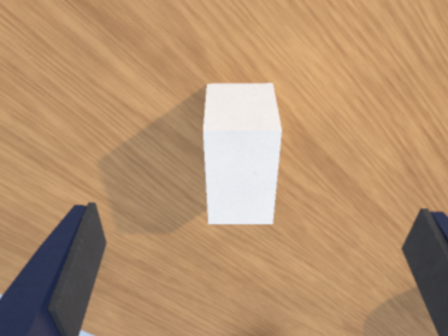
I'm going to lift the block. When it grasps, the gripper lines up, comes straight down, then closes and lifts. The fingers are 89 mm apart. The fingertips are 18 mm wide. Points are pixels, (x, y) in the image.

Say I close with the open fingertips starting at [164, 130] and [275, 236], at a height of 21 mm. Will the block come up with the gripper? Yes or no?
No
